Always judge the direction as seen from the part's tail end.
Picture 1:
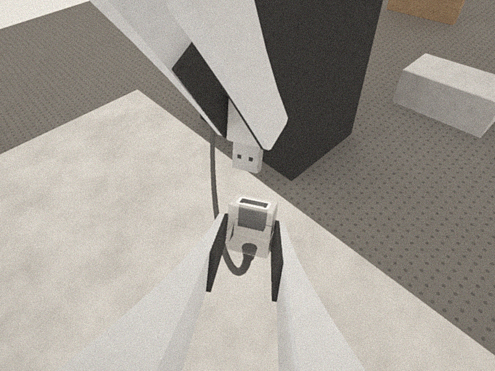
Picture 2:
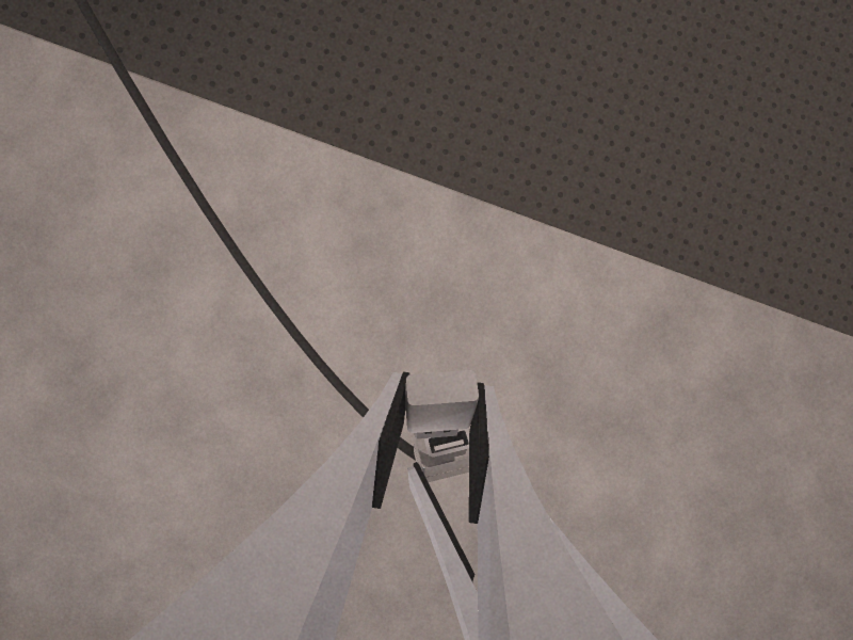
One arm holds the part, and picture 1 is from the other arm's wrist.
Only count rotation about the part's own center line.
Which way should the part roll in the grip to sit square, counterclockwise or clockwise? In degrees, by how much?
13.4 degrees clockwise
